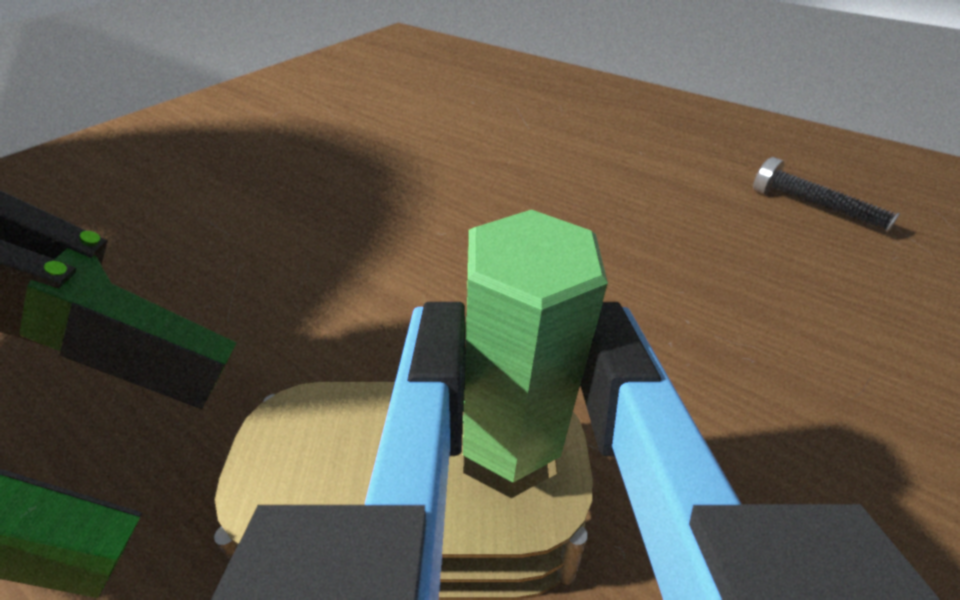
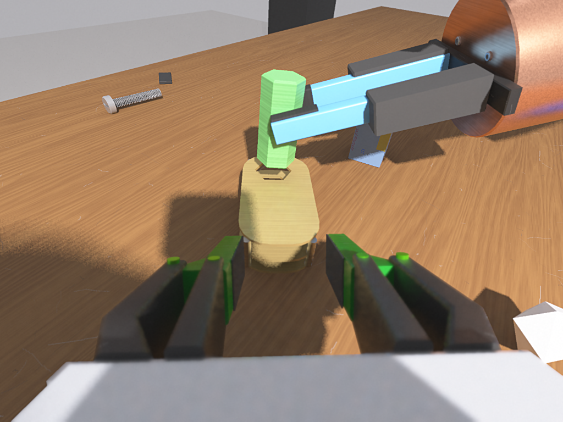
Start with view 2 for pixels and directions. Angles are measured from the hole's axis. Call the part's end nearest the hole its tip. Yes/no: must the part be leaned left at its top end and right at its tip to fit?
yes
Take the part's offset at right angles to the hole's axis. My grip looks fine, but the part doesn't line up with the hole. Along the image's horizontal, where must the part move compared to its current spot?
To the left of it.
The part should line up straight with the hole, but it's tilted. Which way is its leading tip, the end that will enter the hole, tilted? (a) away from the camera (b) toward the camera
b
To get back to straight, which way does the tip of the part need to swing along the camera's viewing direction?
Away from the camera
